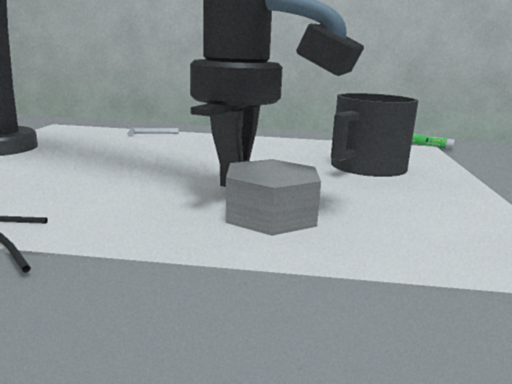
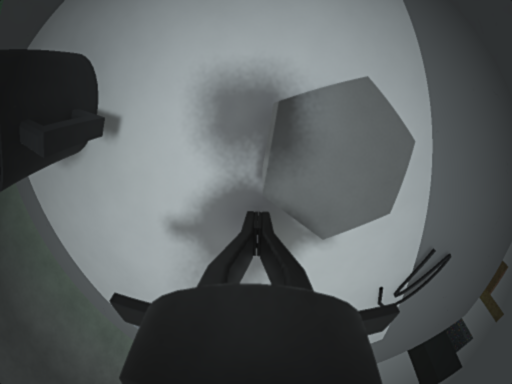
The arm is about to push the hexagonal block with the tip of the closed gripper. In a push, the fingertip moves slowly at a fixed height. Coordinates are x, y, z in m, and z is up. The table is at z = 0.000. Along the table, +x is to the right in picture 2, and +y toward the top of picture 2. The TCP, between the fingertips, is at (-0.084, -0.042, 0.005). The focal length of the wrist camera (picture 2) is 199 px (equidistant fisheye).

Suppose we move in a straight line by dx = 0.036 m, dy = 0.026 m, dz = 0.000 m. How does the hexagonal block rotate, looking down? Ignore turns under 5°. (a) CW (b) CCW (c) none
b

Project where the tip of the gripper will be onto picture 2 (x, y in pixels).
(316, 190)

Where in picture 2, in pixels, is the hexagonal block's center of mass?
(334, 155)

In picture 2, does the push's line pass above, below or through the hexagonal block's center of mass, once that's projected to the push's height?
Below it
